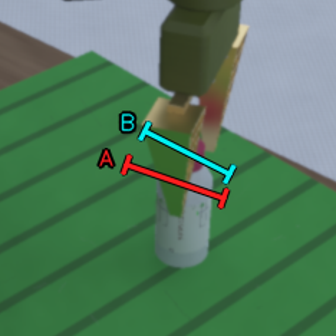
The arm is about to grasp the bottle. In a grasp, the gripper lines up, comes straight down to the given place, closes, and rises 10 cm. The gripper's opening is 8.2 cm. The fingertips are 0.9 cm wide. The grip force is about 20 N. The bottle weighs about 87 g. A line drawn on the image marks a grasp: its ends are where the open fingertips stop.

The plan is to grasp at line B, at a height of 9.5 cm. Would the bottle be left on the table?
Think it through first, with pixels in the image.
Open fingertips: (144, 131) and (229, 174)
Way in: clear.
The fingers overlap it by 0.8 cm from their tips.
Width at the pads: 2.7 cm
Once gripped, the pads press on it head-on.
Weight: about 87 g
Center of mass: (183, 206), 0.2 cm horizontally from the middle of where it's gripped
The pads can hold that.
Answer: No.
